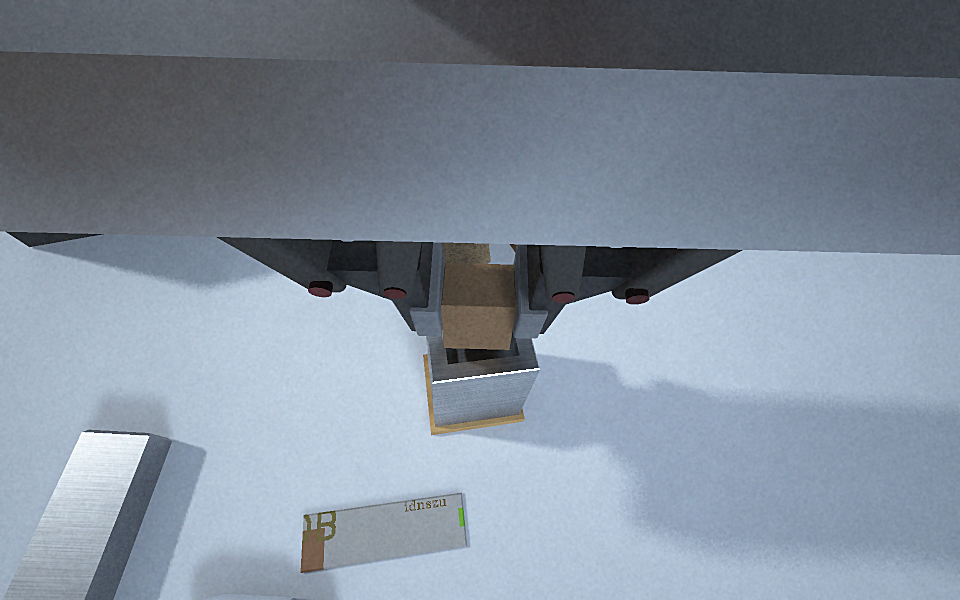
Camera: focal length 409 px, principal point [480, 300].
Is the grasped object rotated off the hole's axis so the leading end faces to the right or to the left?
Right
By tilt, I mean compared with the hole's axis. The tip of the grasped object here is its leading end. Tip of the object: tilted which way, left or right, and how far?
3° to the right
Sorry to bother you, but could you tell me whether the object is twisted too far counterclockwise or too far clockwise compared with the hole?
Clockwise
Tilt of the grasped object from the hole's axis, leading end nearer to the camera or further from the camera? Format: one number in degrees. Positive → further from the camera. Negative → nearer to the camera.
-5
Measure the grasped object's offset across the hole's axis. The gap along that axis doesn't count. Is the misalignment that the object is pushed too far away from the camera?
Yes
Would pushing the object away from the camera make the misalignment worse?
Yes
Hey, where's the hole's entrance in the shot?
[479, 333]
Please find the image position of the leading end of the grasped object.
[477, 327]
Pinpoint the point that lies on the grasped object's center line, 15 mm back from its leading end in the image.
[478, 296]
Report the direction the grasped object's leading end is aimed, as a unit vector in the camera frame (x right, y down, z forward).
[-0.03, 0.63, 0.78]
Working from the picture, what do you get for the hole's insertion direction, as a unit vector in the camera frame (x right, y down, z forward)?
[-0.07, 0.55, 0.83]
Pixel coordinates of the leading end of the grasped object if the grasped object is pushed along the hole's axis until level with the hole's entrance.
[476, 331]
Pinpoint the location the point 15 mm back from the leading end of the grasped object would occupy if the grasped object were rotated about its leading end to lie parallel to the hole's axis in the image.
[480, 300]
